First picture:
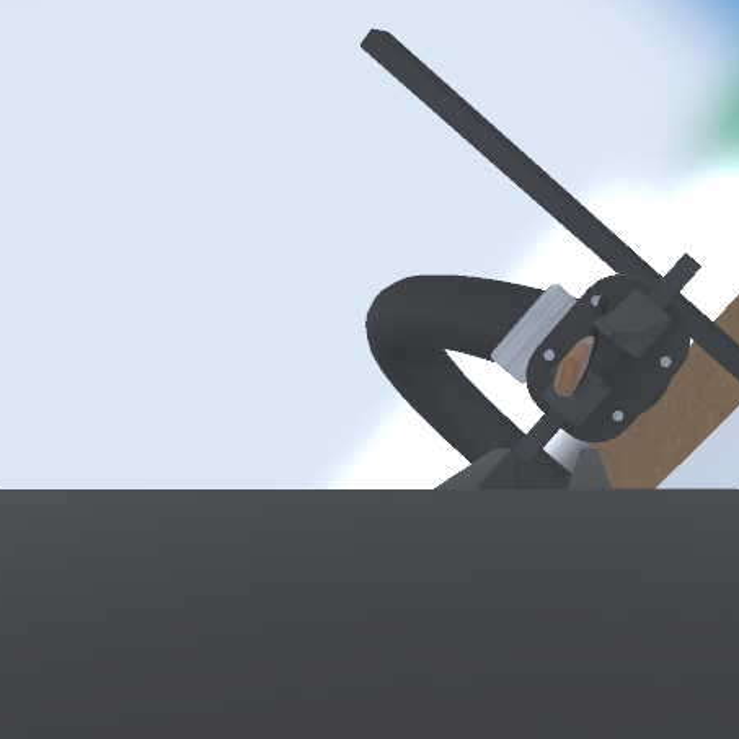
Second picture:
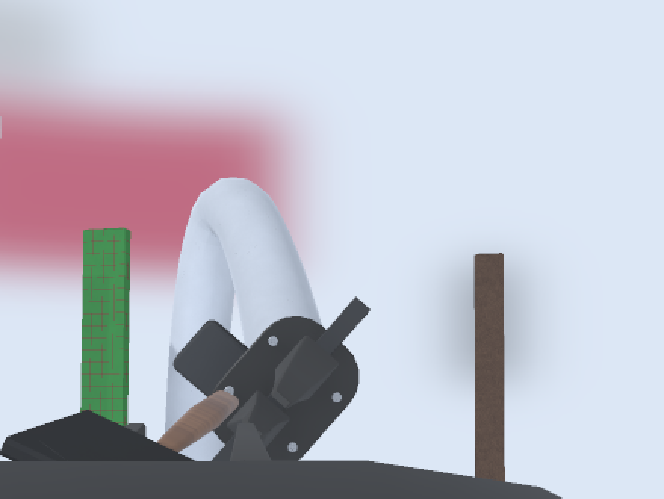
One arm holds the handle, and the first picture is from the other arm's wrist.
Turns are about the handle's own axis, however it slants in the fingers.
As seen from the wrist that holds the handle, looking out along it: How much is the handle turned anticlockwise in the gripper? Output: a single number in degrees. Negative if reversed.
-25

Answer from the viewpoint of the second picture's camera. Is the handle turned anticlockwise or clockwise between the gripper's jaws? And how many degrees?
25° clockwise
